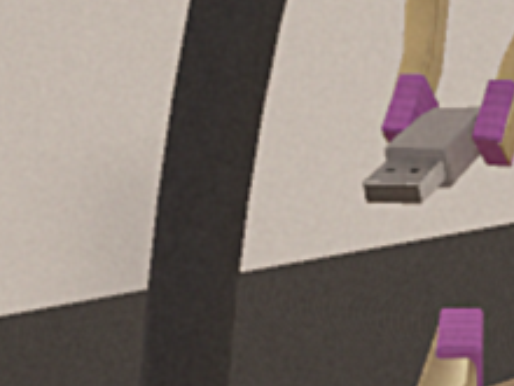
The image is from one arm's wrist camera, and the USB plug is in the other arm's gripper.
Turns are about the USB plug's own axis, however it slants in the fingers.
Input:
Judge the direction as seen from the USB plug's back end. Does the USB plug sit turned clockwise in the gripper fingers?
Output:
yes
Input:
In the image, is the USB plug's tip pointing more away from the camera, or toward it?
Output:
toward
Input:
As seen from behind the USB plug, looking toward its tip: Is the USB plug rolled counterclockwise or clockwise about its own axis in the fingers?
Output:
clockwise
